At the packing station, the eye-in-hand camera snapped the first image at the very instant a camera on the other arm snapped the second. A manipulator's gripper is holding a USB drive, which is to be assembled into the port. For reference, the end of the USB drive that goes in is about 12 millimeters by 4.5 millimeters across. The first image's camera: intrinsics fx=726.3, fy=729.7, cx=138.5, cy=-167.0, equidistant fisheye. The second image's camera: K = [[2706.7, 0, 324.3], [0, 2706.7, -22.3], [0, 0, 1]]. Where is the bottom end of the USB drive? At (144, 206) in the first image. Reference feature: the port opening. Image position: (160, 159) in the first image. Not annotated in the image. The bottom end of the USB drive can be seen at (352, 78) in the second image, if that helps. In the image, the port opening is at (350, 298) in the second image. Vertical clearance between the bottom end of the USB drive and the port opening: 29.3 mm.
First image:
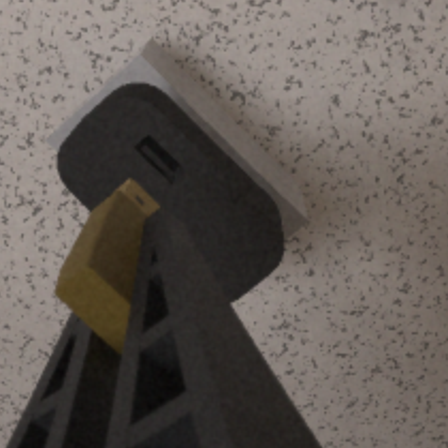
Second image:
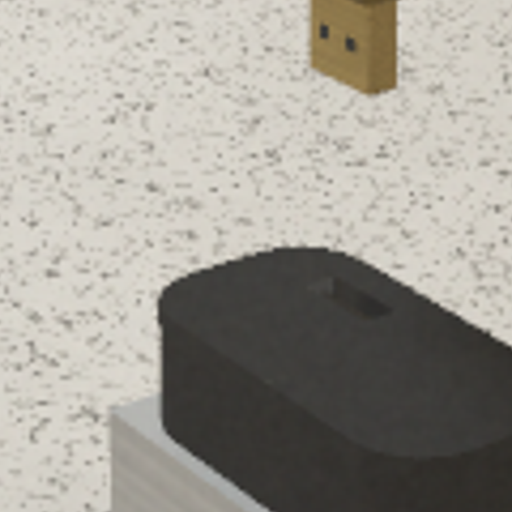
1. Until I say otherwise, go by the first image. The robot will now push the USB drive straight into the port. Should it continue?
Yes. It's lined up and straight, so guide it straight in.
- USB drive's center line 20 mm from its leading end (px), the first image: (129, 250)
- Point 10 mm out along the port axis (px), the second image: (351, 224)
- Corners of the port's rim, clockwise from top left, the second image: (306, 285), (337, 276), (396, 311), (364, 321)
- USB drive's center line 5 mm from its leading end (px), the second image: (352, 39)
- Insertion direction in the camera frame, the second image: [0.00, 0.94, 0.33]
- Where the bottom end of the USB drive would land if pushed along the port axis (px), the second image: (351, 298)
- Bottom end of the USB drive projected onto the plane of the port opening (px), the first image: (160, 159)
